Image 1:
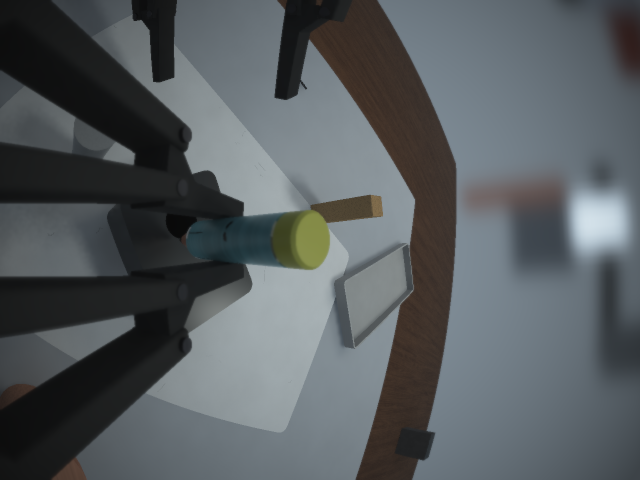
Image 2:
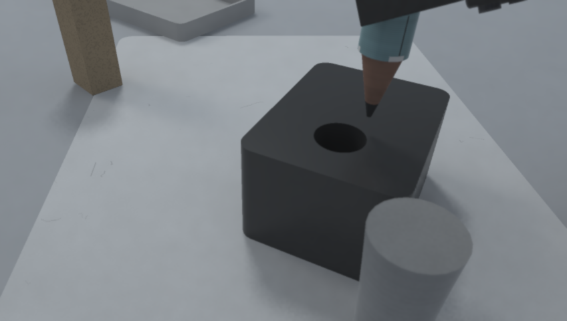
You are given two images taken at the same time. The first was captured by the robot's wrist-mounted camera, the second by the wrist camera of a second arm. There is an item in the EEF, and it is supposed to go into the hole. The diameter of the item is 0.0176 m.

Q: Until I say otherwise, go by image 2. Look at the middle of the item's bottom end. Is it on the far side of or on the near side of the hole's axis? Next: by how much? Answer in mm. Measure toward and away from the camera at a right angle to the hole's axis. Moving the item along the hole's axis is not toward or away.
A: far side, 6.9 mm
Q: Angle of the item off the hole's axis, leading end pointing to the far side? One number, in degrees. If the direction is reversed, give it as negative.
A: -2.9
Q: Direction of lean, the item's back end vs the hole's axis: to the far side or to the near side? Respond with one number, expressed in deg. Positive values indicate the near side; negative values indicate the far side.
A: -2.9
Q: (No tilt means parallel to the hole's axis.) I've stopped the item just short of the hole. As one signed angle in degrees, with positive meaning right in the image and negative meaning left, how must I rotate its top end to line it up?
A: -2.1°
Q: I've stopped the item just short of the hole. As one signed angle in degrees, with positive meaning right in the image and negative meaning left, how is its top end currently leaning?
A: 2.1°
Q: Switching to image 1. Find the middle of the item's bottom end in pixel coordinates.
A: (180, 240)
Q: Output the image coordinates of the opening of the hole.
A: (181, 221)
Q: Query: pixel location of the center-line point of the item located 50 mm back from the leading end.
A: (232, 240)
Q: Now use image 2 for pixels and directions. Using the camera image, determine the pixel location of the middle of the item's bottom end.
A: (368, 116)
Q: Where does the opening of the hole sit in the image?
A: (340, 137)
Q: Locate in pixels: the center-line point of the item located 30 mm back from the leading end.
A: (386, 38)
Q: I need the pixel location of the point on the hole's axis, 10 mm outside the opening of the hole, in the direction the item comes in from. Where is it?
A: (343, 114)
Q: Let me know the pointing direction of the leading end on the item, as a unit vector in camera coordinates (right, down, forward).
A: [-0.08, 0.82, 0.57]
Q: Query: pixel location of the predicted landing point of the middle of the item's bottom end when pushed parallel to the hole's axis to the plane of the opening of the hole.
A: (366, 130)
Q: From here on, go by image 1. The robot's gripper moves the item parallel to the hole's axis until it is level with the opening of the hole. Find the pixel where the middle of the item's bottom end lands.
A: (176, 240)
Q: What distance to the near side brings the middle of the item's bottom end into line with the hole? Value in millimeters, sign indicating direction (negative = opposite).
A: -5.9
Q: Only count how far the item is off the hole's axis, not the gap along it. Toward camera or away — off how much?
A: 5.9 mm toward the camera.
